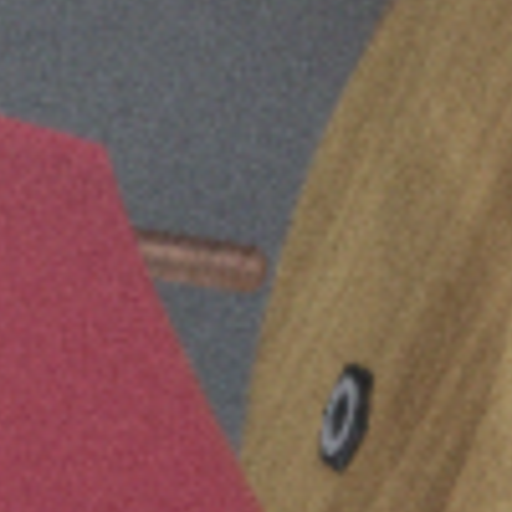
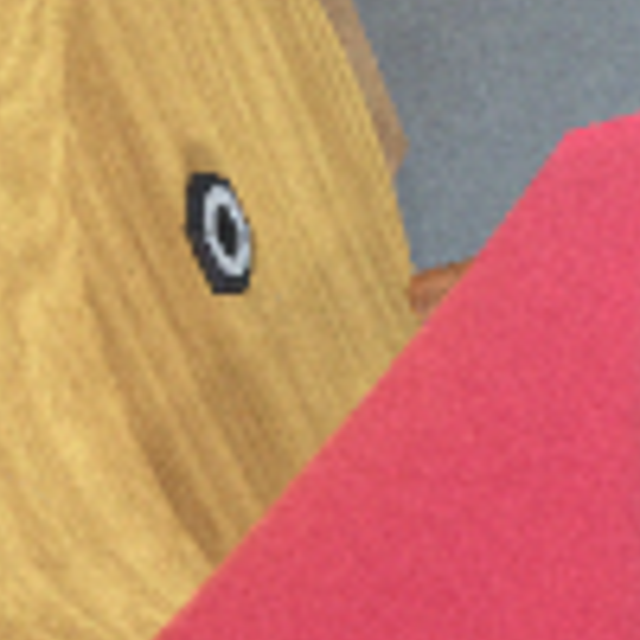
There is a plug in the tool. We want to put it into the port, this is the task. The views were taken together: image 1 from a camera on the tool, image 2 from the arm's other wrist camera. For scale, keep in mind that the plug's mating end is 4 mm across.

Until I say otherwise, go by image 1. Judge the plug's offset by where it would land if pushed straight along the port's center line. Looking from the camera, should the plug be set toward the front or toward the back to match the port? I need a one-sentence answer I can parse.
It should be set toward the back.

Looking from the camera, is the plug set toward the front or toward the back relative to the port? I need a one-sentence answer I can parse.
It is set toward the front.

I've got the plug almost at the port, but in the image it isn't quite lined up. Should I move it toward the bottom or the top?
bottom

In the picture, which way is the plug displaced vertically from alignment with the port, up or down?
Up

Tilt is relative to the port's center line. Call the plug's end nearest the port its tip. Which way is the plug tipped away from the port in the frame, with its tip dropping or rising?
rising

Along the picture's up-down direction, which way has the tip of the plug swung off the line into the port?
Upward
